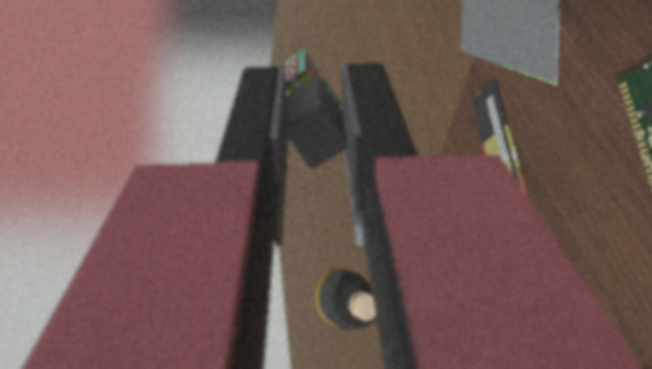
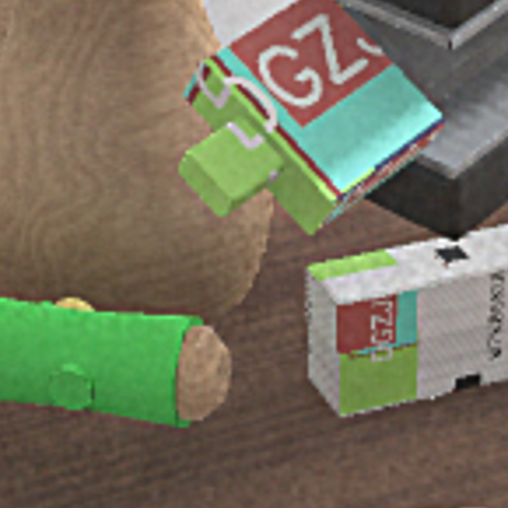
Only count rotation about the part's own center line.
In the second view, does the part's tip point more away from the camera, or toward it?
toward

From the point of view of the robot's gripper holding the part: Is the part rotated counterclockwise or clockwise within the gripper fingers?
counterclockwise

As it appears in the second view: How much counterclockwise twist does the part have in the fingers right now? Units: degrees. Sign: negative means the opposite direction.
-32
